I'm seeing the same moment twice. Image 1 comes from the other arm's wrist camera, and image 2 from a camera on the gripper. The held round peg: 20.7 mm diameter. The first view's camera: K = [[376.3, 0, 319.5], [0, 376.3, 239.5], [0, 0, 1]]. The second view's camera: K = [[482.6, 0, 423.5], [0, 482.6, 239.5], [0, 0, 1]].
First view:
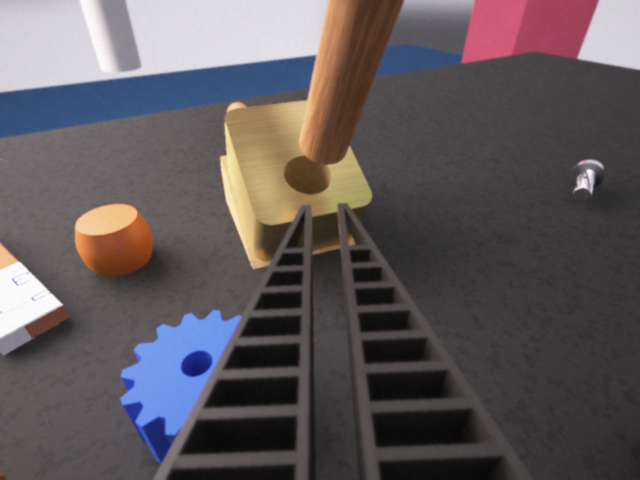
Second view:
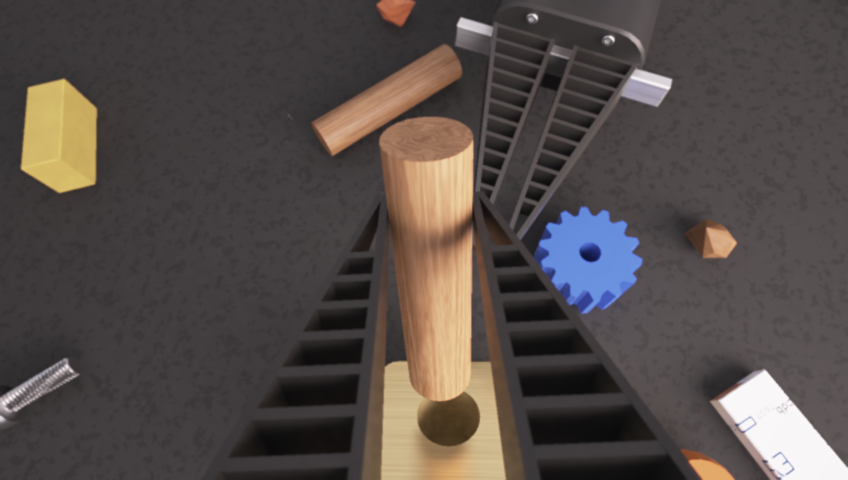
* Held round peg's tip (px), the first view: (323, 145)
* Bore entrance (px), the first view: (307, 174)
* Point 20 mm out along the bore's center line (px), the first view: (314, 145)
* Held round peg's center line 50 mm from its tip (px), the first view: (355, 36)
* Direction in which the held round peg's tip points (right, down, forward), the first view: [-0.19, 0.46, 0.87]
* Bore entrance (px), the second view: (448, 415)
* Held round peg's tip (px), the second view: (439, 373)
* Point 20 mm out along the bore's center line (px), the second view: (447, 384)
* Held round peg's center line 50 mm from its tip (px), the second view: (433, 265)
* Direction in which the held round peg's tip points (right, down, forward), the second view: [0.05, 0.77, 0.64]
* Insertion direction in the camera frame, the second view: [0.05, 0.75, 0.66]
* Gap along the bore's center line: 22.7 mm
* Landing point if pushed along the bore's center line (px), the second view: (441, 408)
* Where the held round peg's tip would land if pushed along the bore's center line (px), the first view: (315, 178)

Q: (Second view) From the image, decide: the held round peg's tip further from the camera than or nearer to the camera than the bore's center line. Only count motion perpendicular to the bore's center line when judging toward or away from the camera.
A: Further

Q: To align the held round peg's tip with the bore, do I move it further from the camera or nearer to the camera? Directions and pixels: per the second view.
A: Nearer

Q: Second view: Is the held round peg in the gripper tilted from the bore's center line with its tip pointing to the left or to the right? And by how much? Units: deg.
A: 0 degrees

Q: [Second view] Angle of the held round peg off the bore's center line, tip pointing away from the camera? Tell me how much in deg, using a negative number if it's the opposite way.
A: -1

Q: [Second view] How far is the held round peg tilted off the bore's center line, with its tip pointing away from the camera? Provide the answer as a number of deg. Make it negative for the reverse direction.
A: -1

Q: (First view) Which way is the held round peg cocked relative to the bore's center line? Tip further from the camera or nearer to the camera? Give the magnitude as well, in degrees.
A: Further, 1 degree

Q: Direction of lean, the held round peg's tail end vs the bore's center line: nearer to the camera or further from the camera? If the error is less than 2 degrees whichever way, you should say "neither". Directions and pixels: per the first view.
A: neither
